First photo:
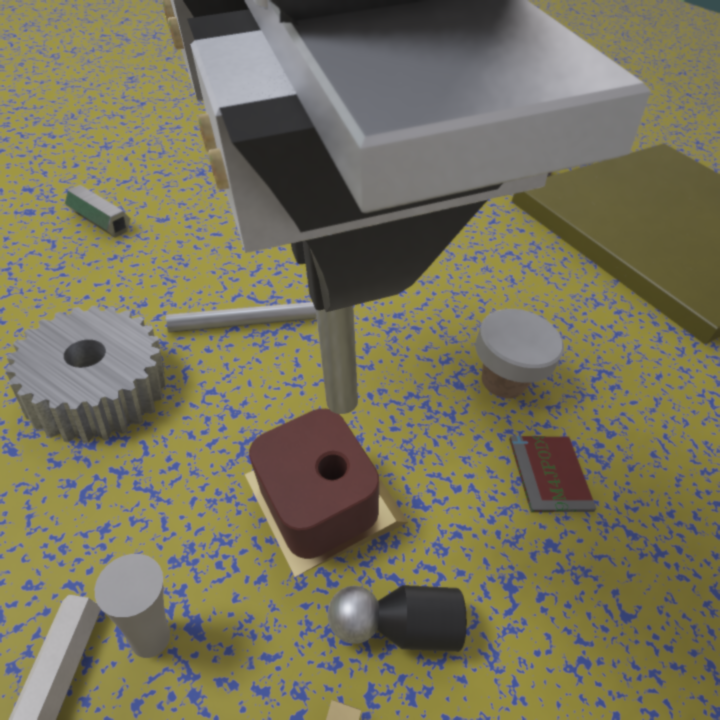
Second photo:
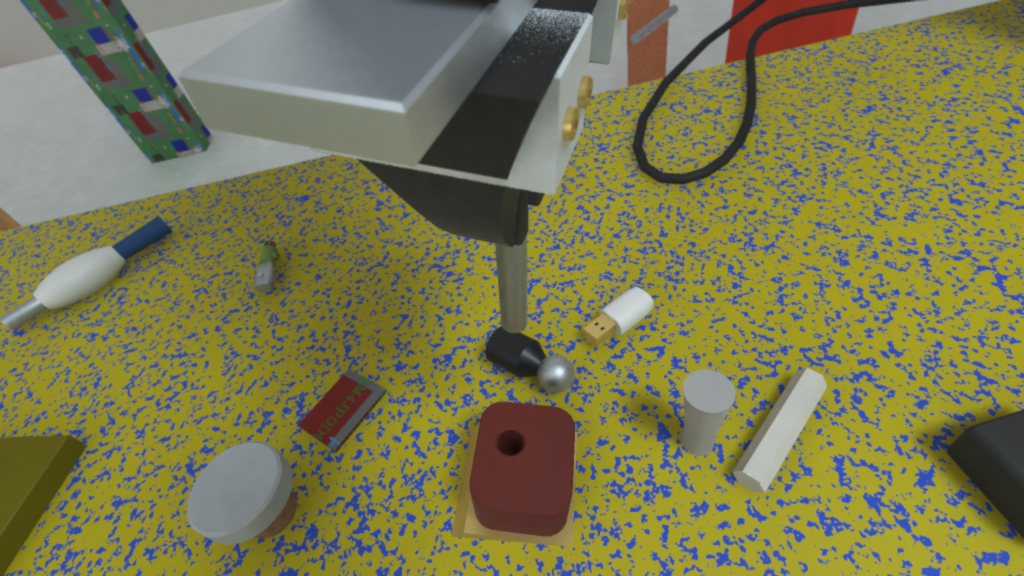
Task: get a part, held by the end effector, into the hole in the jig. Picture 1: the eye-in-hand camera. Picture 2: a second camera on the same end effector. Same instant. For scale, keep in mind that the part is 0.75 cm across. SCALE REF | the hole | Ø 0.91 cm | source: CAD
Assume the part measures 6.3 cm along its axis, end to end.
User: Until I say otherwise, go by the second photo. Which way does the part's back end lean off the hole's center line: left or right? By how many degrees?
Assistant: 1 degree left
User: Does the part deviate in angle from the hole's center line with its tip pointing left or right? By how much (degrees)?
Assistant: 1 degree right
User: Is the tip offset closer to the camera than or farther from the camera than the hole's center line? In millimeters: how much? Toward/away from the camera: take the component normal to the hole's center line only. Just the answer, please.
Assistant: 12.0 mm farther
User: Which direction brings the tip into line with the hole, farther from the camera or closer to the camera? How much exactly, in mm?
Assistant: 12.0 mm closer
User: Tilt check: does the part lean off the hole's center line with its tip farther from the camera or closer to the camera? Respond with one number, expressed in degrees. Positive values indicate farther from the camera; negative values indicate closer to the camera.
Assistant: 1
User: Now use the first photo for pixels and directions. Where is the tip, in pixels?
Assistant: (342, 401)
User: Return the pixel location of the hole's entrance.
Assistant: (332, 465)
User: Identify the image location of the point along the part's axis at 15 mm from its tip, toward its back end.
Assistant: (338, 359)
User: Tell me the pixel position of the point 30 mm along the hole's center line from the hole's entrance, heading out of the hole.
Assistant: (325, 410)
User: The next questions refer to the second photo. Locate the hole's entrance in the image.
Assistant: (510, 441)
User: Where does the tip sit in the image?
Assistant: (514, 322)
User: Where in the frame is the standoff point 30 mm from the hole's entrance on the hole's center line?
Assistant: (508, 396)
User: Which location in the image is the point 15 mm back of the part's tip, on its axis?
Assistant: (512, 287)
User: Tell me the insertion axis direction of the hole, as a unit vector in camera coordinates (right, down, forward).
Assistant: [0.02, 0.66, 0.75]
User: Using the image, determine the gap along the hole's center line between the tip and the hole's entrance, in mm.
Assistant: 49.6
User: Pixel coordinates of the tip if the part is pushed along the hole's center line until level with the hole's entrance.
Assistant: (516, 408)
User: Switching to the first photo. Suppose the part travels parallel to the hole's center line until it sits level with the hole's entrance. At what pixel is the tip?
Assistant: (349, 497)
